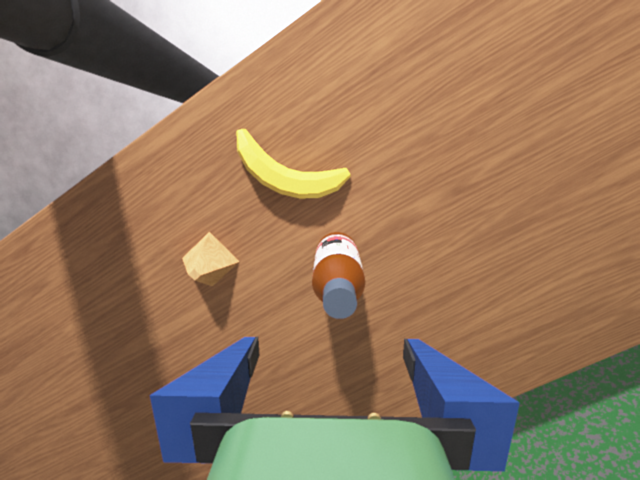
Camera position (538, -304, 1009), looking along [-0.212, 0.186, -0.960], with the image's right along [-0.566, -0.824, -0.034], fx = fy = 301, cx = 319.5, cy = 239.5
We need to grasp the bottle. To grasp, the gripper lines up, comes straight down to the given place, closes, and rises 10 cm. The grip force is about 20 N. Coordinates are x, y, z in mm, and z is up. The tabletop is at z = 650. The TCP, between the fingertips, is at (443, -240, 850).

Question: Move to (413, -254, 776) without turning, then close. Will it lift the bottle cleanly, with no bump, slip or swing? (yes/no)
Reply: no

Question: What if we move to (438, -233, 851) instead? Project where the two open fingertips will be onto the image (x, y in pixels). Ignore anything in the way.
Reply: (254, 357) and (397, 360)

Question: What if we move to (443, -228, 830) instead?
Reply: (251, 336) and (380, 337)
